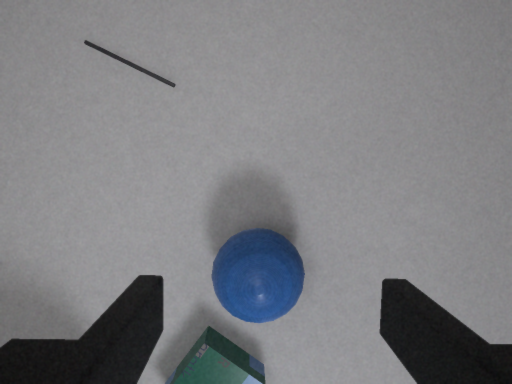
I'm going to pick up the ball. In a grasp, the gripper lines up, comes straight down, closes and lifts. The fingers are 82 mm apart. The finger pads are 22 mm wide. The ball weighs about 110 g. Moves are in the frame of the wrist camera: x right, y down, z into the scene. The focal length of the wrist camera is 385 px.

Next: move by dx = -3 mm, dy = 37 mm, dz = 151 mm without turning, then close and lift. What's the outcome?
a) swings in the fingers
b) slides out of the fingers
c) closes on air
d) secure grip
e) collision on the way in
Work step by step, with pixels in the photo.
Open fingertips: (207, 295) and (313, 296)
Their height above the table: 38 mm
Way in: clear.
The fingers overlap it by 33 mm from their tips.
Width at the pads: 68 mm
Once gripped, the pads press on it about 15° from head-on.
Weight: about 110 g
Center of mass: (258, 274), 16 mm horizontally from the middle of where it's gripped
The pads can hold that.
Answer: d
